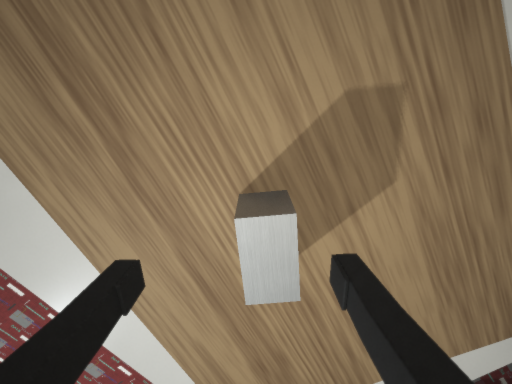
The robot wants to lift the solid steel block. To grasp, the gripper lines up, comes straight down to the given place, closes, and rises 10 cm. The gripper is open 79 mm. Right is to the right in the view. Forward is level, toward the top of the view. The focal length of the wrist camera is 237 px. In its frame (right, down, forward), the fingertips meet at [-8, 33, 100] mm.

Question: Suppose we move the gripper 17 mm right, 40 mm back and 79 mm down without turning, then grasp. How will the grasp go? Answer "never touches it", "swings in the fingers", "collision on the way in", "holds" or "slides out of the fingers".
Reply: holds

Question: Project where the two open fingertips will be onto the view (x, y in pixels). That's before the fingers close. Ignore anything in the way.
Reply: [217, 251] and [317, 248]

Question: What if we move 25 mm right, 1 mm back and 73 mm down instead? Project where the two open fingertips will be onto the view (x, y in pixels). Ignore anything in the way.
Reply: [224, 209] and [334, 206]

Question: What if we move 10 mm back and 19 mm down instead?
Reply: [162, 266] and [317, 262]

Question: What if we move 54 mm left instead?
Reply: [14, 273] and [200, 268]

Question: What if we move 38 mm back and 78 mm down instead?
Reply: [195, 249] and [295, 246]
